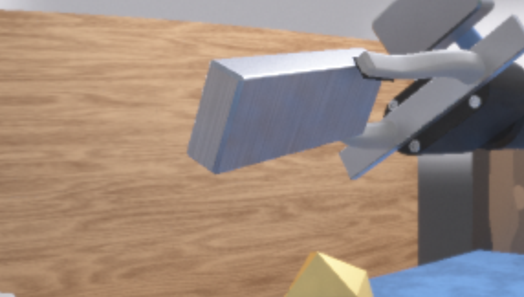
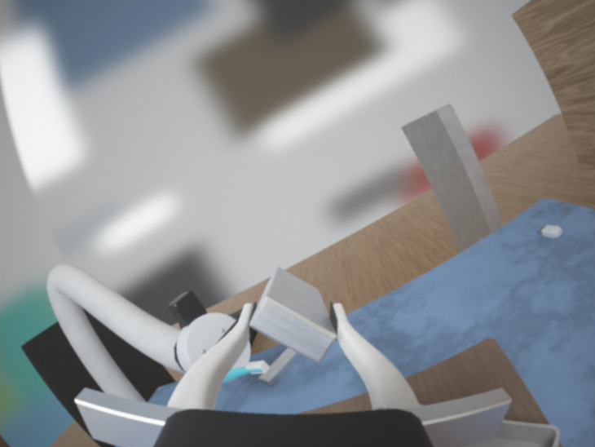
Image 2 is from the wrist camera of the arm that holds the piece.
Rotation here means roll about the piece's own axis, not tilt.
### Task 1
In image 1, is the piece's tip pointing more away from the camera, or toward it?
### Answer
toward
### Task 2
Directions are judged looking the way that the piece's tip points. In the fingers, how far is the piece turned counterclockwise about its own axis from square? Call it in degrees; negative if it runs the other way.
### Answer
-30
